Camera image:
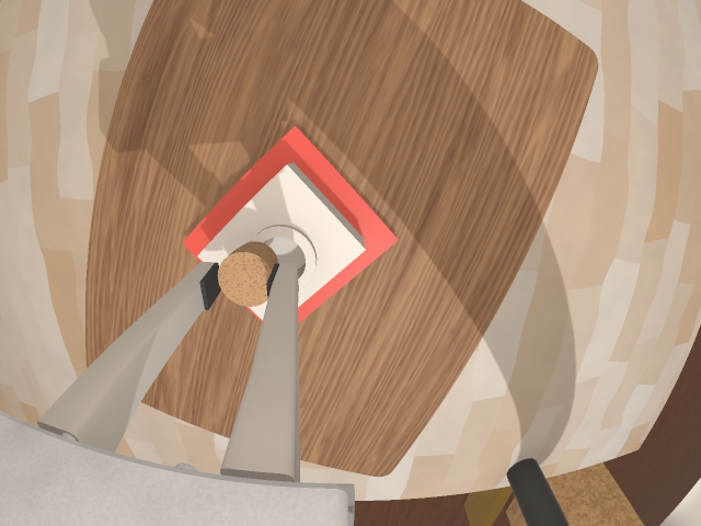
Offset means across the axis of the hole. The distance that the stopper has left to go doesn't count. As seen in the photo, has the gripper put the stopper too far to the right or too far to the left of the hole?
It has put it too far to the left.
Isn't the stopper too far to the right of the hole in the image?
No
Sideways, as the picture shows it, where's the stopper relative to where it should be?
Too far left
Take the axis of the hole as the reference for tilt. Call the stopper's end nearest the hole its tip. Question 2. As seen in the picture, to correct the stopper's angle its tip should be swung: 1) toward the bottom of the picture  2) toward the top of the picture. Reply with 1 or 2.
1
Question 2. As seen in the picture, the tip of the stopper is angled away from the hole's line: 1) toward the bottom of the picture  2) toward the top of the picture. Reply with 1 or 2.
2
